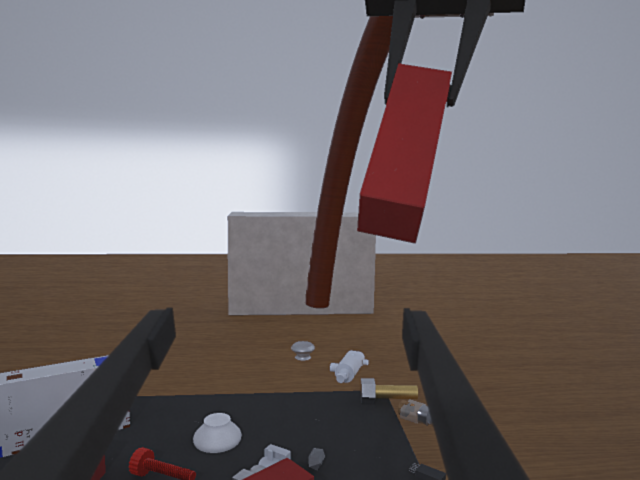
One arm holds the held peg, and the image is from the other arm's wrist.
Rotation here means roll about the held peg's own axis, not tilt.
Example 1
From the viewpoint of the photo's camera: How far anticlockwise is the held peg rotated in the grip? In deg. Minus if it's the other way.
-10
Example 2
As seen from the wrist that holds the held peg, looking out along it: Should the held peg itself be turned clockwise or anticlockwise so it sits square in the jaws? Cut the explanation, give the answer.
Clockwise
